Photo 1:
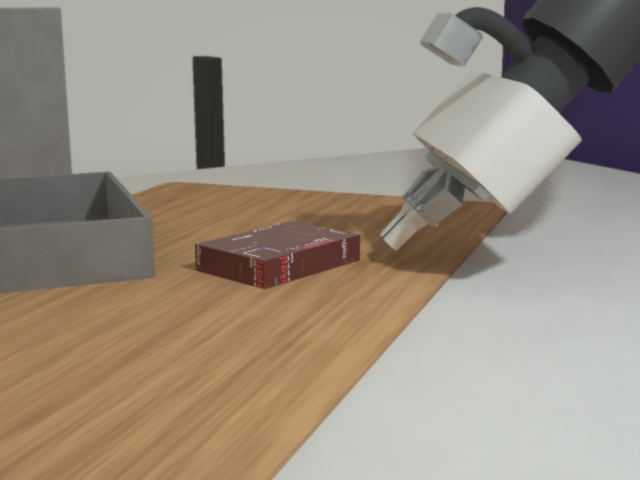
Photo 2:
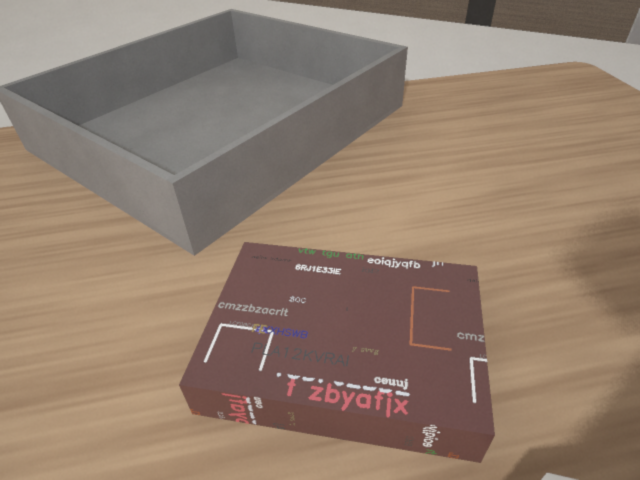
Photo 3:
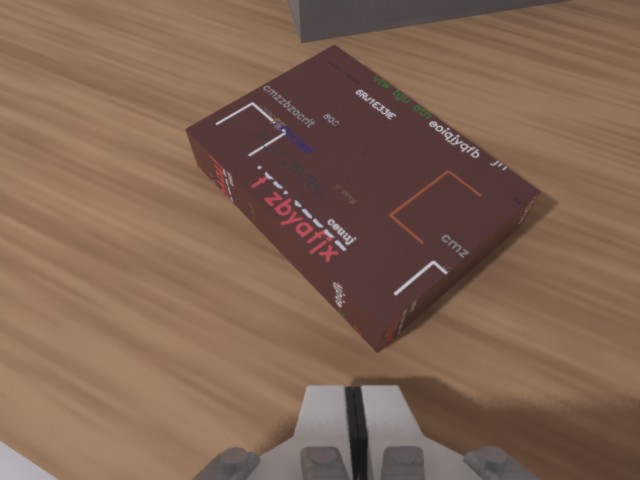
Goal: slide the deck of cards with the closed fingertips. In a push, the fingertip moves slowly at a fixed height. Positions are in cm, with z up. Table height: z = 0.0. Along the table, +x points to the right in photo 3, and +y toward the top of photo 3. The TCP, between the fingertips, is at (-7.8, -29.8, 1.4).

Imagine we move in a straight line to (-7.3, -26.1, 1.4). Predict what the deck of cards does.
It slides, and turns counterclockwise by about 5° (seen from above).

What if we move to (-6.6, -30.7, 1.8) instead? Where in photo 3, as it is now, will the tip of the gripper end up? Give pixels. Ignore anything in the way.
(412, 443)
